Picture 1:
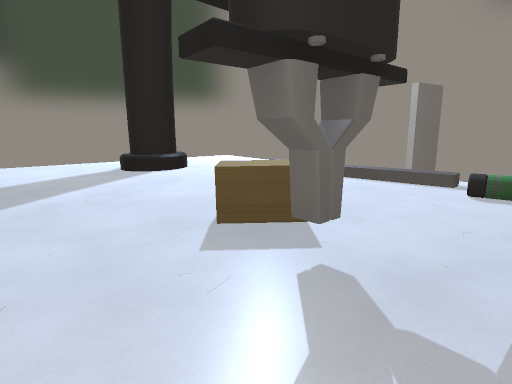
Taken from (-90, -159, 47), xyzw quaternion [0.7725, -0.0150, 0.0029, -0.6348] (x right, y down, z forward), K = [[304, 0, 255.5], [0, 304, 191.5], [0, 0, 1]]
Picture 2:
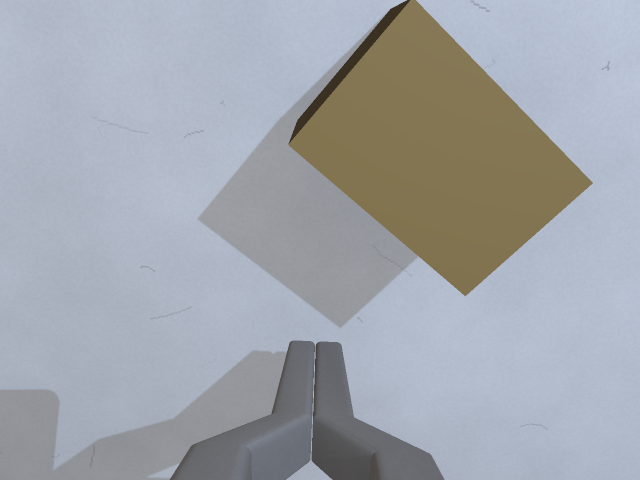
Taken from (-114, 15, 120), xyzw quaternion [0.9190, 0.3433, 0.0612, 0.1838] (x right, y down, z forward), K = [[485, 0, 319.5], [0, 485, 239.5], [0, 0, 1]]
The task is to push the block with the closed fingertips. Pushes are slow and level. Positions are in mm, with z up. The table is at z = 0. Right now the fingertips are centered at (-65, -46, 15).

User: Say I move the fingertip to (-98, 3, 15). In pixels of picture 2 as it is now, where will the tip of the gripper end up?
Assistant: (346, 137)

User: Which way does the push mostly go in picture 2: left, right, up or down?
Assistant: up

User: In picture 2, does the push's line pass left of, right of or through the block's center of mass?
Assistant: Left of it

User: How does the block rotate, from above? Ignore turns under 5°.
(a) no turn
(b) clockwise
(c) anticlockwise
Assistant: b

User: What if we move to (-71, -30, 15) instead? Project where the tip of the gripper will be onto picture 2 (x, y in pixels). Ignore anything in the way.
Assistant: (340, 309)

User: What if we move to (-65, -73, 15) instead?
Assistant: (251, 424)

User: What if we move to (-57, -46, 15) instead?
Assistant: (336, 379)

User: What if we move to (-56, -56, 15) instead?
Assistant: (317, 402)
